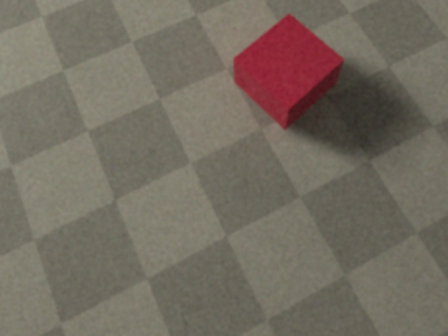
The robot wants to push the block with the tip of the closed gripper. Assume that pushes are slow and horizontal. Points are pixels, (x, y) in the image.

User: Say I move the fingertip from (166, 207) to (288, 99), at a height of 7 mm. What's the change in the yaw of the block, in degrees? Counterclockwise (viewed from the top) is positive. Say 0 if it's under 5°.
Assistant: 44
